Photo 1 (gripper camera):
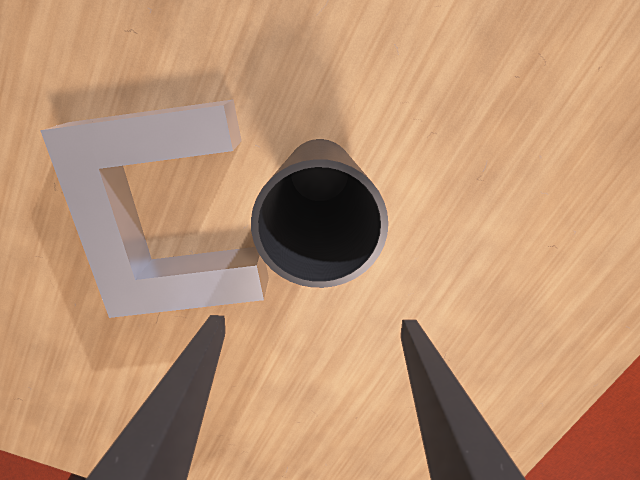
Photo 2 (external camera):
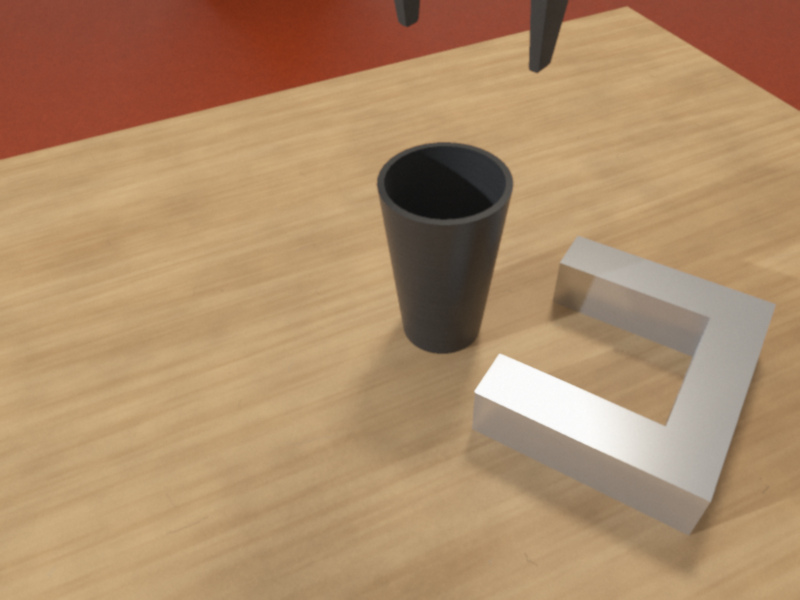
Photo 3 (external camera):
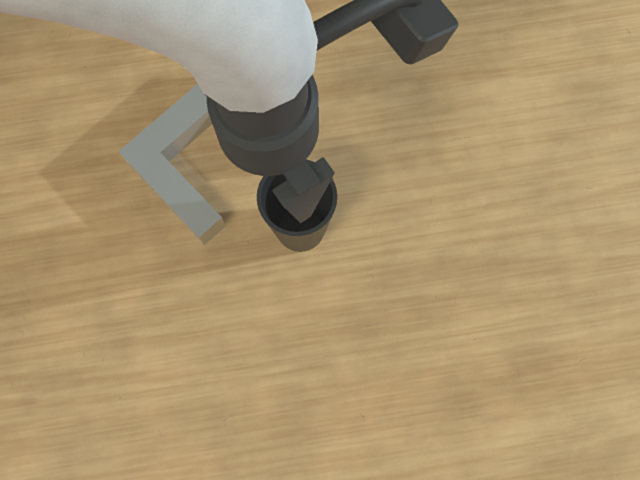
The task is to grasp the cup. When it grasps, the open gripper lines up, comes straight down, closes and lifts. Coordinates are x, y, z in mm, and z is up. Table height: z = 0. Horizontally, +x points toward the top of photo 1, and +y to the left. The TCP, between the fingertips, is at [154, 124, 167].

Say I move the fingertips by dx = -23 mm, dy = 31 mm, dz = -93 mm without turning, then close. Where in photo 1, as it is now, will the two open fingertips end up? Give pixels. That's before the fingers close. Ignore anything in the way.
[205, 265] and [316, 267]

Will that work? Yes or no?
No

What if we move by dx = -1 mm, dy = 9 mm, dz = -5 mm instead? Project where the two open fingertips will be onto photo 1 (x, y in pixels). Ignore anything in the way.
[204, 318] and [375, 322]

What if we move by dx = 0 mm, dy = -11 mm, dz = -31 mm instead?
[264, 282] and [414, 286]

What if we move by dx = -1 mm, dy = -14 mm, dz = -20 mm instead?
[270, 296] and [427, 300]

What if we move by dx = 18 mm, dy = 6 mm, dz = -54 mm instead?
[231, 223] and [370, 226]
